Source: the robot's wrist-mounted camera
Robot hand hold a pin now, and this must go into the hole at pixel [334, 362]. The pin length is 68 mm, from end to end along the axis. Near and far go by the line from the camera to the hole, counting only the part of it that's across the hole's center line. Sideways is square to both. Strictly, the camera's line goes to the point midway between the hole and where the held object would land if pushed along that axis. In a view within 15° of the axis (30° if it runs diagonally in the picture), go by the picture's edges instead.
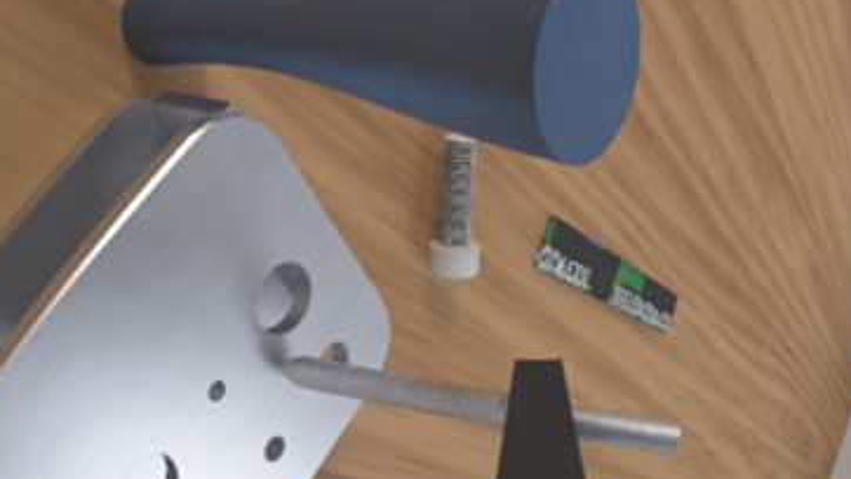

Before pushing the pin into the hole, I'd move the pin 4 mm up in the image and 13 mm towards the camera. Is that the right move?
No. That move goes the wrong way. Tilt the pin's tail end 11° down in the image and 19° towards the camera, pivoting on its tip. Move the pin 4 mm up in the image and 13 mm away from the camera. Then slide it straight in.

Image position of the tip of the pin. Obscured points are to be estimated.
(283, 367)

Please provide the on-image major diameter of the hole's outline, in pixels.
41 px

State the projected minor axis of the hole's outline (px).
26 px

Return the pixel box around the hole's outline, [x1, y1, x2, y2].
[319, 342, 348, 381]

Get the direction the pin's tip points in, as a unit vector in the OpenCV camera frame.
[-0.98, -0.15, 0.13]

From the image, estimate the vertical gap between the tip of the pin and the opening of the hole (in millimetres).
1 mm

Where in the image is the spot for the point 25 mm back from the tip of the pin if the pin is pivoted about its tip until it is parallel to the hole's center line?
(391, 414)

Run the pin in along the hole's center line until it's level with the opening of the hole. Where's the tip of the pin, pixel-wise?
(281, 366)
